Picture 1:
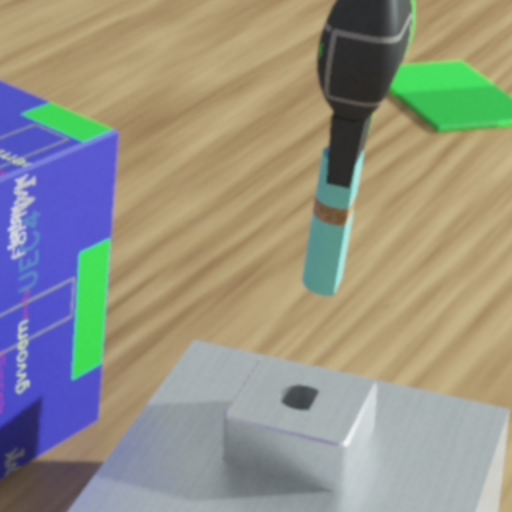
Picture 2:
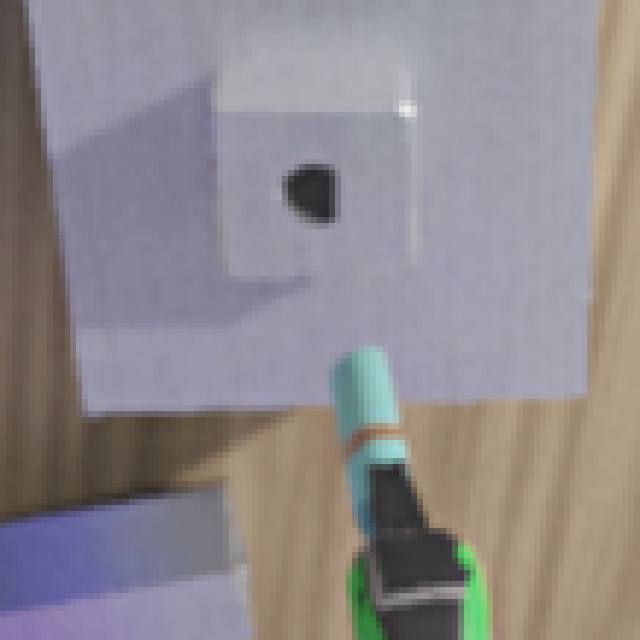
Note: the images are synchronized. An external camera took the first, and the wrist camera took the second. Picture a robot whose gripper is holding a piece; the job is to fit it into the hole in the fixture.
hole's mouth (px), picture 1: (301, 397)
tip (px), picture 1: (324, 284)
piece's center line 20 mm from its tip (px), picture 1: (346, 155)
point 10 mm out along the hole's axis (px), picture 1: (303, 339)
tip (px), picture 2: (364, 377)
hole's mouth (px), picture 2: (315, 195)
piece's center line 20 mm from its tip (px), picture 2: (394, 516)
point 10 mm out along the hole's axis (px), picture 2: (315, 250)
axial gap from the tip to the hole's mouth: 22.8 mm
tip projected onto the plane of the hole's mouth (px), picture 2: (360, 243)
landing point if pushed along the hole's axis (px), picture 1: (317, 422)
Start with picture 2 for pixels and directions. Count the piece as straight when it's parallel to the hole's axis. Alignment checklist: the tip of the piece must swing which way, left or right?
right
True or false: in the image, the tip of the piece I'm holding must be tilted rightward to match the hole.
True
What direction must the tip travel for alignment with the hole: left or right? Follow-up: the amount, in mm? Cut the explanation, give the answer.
4.2 mm left
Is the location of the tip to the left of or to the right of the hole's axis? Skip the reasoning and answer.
right
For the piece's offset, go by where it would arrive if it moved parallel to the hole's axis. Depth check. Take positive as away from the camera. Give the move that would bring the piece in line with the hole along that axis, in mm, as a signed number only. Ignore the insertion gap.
-5.2
